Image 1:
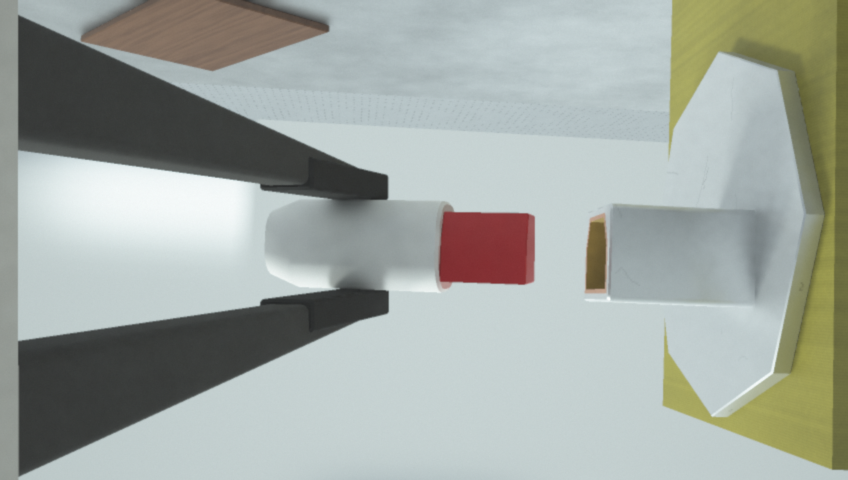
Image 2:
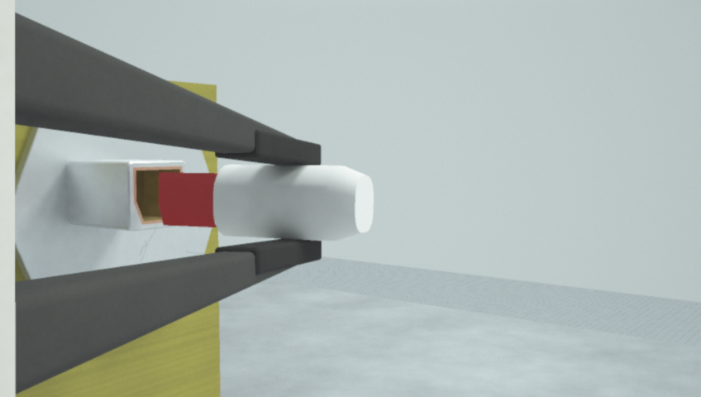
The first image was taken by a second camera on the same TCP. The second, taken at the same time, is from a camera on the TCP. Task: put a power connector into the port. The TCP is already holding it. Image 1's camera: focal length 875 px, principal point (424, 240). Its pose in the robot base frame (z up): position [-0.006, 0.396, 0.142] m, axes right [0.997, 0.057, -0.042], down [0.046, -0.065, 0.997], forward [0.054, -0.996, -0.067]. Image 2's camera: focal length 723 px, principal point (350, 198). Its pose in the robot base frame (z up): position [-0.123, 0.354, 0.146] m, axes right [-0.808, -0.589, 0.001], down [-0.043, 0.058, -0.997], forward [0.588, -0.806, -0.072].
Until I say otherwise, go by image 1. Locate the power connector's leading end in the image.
(531, 248)
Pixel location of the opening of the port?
(596, 254)
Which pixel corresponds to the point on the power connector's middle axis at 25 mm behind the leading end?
(404, 245)
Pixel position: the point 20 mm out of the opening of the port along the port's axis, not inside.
(497, 249)
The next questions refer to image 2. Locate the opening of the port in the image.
(159, 194)
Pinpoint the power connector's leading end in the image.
(174, 198)
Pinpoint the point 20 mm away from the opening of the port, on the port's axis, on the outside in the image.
(208, 197)
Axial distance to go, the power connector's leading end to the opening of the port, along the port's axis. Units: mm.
14.4 mm
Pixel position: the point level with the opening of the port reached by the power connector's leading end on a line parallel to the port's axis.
(139, 196)
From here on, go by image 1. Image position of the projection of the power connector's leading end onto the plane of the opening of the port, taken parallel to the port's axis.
(605, 252)
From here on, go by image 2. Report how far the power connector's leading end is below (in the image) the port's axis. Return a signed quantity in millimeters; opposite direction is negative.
0.8
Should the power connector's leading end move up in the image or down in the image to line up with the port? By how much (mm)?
0.8 mm up
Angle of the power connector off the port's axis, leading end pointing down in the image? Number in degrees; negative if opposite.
2
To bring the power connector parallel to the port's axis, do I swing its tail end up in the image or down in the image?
Down
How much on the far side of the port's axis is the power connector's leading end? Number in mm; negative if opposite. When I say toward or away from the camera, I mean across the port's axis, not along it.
-6.6
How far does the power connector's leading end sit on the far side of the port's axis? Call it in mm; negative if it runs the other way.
-6.6
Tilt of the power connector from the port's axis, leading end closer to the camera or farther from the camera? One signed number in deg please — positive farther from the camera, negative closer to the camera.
-16
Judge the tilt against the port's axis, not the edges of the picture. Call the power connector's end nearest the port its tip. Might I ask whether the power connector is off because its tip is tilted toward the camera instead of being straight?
Yes
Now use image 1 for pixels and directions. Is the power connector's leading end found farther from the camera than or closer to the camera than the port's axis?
Closer
